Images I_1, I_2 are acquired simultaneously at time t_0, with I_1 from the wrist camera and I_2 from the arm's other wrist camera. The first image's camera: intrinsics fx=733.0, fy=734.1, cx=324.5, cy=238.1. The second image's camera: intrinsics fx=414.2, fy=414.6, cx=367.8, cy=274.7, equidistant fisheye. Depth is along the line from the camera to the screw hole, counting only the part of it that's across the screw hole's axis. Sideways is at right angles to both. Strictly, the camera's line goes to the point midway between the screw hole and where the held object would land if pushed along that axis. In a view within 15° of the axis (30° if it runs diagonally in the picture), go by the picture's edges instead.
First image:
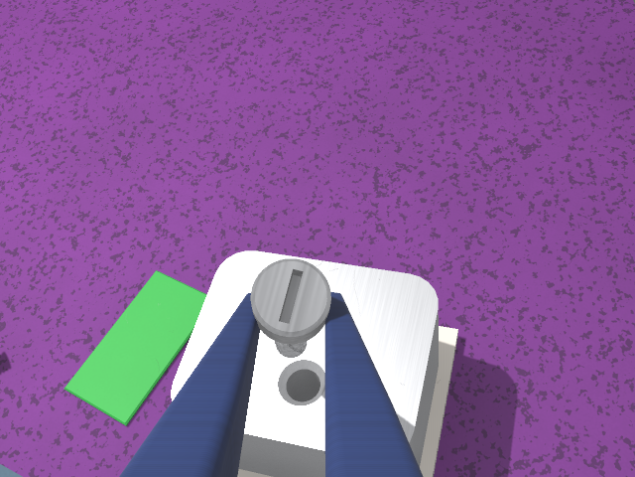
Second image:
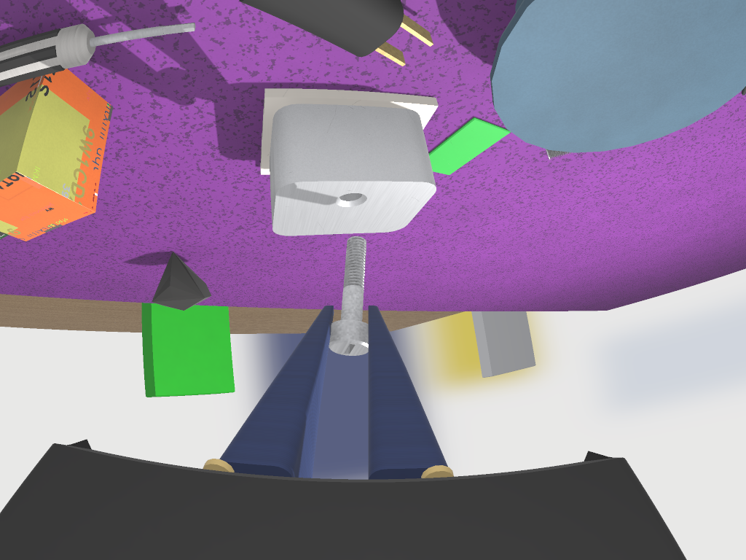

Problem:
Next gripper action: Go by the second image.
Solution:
Swing the held screw's back end 9 degrees to the right and 16 degrees further from the camera, pivoting on its tip. Shift the held screw 3 mm nearer to the camera. Then slide it straight in.
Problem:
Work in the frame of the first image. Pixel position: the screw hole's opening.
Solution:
(302, 382)
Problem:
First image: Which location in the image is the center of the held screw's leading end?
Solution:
(291, 342)
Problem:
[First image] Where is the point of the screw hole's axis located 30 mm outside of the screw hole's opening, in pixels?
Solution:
(281, 329)
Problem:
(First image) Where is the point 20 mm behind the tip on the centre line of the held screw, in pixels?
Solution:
(291, 325)
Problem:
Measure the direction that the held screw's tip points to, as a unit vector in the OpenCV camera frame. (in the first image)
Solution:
[-0.04, 0.32, 0.94]
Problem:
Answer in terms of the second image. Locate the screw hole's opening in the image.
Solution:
(351, 200)
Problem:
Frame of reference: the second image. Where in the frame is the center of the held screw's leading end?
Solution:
(356, 241)
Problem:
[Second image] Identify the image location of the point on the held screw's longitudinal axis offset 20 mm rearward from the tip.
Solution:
(353, 284)
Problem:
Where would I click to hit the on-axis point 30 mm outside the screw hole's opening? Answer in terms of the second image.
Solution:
(360, 270)
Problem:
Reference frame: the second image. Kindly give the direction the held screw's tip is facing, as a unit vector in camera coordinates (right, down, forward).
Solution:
[0.04, -0.86, 0.50]
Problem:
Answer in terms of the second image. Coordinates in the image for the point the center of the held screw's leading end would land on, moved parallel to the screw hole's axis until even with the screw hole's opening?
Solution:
(351, 203)
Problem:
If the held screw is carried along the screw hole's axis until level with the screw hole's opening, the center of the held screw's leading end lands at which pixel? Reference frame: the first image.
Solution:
(301, 371)
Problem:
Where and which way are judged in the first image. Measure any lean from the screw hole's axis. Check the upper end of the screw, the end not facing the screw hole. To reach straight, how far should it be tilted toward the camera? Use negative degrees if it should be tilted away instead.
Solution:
-18°
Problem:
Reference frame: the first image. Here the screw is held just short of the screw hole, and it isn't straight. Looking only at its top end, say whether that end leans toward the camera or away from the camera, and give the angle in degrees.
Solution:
Toward the camera, 18°
